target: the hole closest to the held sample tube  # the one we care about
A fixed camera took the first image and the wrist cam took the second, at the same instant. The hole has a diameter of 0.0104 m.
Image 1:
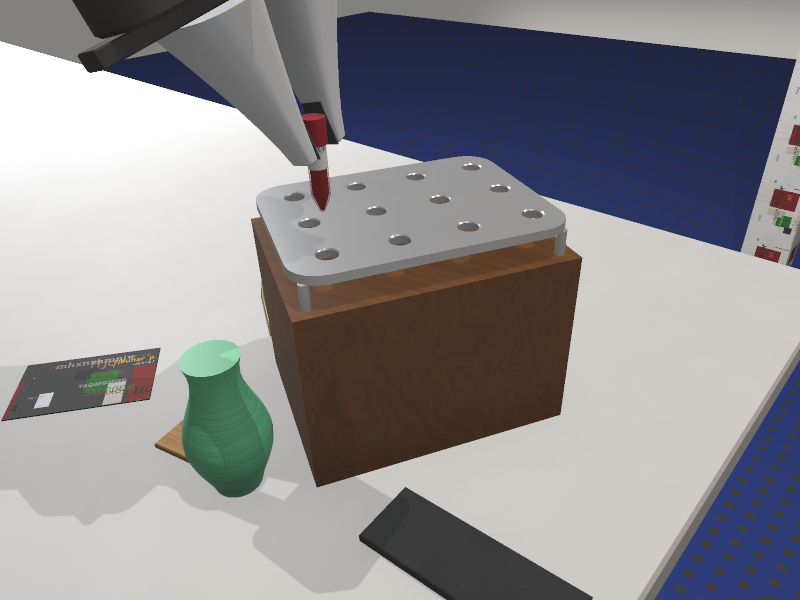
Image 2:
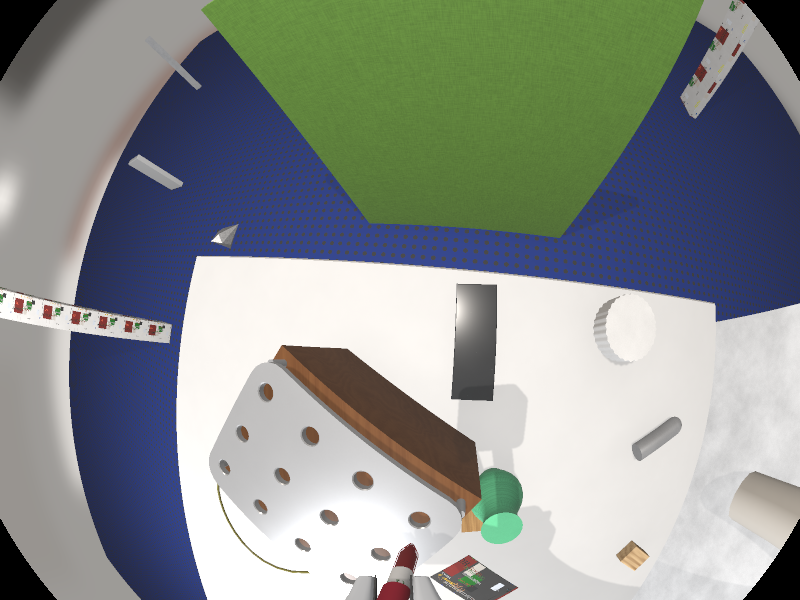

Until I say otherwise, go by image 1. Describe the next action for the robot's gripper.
It's lined up and straight, so slide it straight in.
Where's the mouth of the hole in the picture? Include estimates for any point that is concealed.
[327, 254]
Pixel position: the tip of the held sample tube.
[322, 211]
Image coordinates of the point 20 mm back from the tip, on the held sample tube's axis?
[318, 167]
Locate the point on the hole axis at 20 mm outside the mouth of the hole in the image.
[323, 213]
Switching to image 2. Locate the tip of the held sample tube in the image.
[411, 544]
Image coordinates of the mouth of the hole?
[419, 520]
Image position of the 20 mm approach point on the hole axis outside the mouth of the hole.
[412, 543]
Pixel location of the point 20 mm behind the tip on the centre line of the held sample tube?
[402, 573]
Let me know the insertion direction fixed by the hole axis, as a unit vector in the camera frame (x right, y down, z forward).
[0.21, 0.18, 0.96]
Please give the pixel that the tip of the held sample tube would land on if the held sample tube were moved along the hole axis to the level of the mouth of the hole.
[419, 520]
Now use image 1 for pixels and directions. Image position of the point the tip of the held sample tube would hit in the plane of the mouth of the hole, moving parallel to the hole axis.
[327, 253]
